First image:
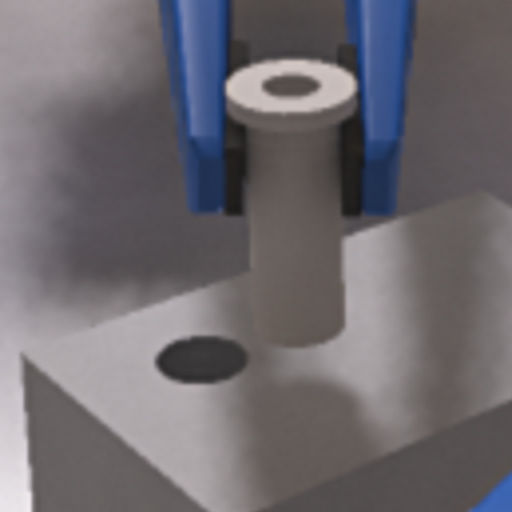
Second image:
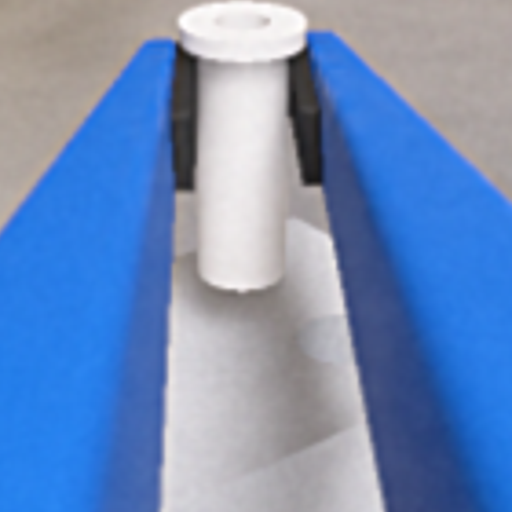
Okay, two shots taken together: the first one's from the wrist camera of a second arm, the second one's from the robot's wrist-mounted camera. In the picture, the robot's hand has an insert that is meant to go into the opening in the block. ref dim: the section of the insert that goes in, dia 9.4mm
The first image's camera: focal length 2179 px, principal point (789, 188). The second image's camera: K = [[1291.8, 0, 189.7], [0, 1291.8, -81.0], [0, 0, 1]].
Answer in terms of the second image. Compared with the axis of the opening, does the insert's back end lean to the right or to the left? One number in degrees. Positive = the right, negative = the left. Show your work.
Tip at (241, 267)
20 mm back along its center line: (242, 89)
If it were straight, that would be at (236, 87)
The difference has a component of 5.6 px to the right
At about 9.77 px/mm, that's 5.6 / 9.77 = 0.6 mm
Its back end leans asin(0.6 / 20) = 2° that way, so its tip points to the left
=> 2
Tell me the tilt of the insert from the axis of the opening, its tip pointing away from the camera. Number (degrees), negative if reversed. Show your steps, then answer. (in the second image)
If it were straight, the insert would be seen about 63° from end-on
It's seen about 61° from end-on
Its back end leans 63 - 61 = 2° nearer to the camera, so its tip points further from the camera
=> 2
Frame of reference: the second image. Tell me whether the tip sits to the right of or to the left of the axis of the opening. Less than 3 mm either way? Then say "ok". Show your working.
Tip at (241, 267), opening at (341, 338)
Gap along the axis ≈ 6.4 mm
Pushed straight in, it lands at (242, 322)
Its miss has a component of 99.1 px to the left
Scale that way ≈ 9.52 px/mm
Offset = 99.1 / 9.52 = 10.4 mm
=> left
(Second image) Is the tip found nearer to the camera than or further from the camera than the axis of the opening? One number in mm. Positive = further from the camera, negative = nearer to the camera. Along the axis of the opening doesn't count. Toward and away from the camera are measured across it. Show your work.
The second image: tip at (241, 267), opening at (341, 338)
The first image: tip at (299, 324), opening at (201, 359)
Let g be the gap along the axis, d the offset away from the second image's camera, and s the offset to the right in the second image
s ≈ -10.4 mm
In the second image it looks 6.9 mm out along the axis: 0.87 g + 0.5 d + 0.02 s = 6.9
In the first image it looks 3.2 mm out along the axis: 0.84 g - 0.54 d + 0.05 s = 3.2
Solving: g = 6.4 mm, d = 3.1 mm
=> 3.1
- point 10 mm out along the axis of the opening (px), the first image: (199, 278)
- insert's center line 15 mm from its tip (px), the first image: (295, 196)
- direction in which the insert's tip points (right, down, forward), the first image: [-0.07, 0.89, 0.45]
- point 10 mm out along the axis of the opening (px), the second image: (341, 249)
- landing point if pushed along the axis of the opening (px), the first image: (300, 376)
